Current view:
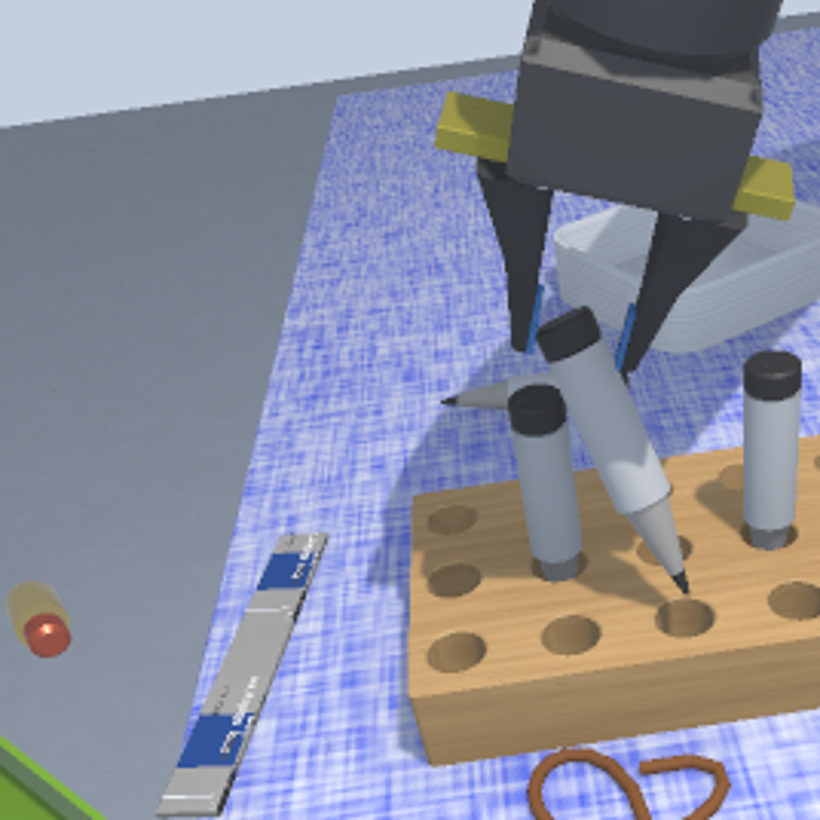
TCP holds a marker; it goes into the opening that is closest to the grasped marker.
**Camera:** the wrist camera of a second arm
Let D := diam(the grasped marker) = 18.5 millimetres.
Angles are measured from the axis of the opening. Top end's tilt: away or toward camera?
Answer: away
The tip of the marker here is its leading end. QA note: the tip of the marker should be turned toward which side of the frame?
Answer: Left
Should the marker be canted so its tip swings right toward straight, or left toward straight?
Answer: Left
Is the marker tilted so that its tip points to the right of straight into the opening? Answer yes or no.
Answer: yes
